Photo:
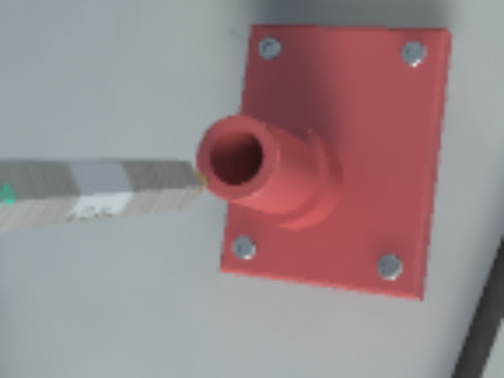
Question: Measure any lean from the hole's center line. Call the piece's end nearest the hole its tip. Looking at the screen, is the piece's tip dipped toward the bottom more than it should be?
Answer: No
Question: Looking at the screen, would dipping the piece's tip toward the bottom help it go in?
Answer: Yes
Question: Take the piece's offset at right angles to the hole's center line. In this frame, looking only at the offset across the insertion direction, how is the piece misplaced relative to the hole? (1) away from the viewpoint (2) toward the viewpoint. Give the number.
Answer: 1
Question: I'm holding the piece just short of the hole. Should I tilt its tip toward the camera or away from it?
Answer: Toward the camera.
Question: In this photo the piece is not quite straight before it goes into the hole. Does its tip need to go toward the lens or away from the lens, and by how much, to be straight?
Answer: Toward the lens, 7°
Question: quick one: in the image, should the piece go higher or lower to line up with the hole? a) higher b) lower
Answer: a
